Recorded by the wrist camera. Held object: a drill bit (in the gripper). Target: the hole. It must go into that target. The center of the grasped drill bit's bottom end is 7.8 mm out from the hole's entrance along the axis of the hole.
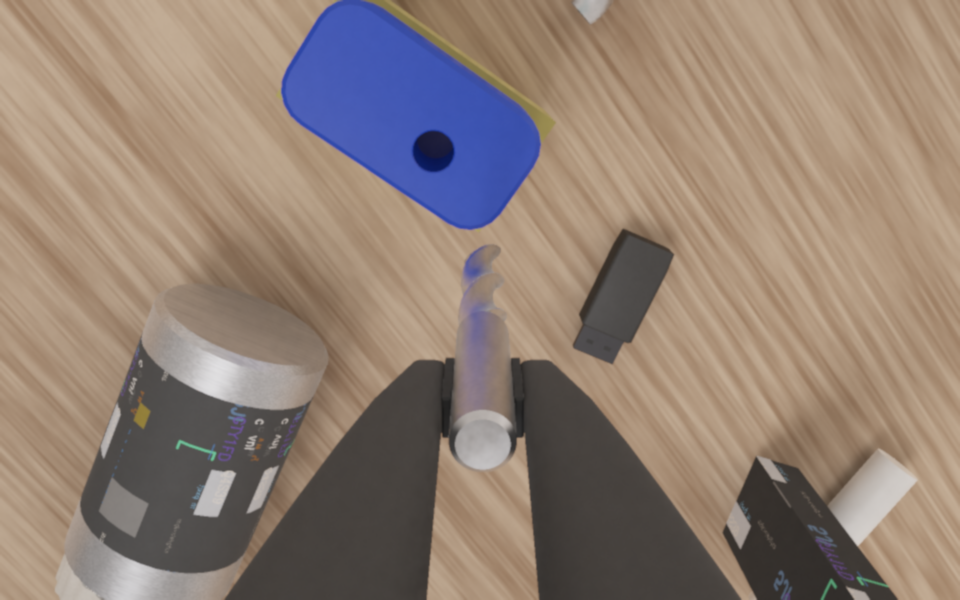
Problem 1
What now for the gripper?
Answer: Shift the drill bit 11.5 mm left and 23.7 mm toward the top of the picture. Then push it straight in.
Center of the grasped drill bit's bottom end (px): (482, 256)
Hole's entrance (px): (433, 151)
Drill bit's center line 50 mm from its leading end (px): (482, 326)
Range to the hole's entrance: 22.7 cm
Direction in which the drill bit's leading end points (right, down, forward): [0.00, -0.31, 0.95]
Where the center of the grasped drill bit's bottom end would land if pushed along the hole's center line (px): (481, 248)
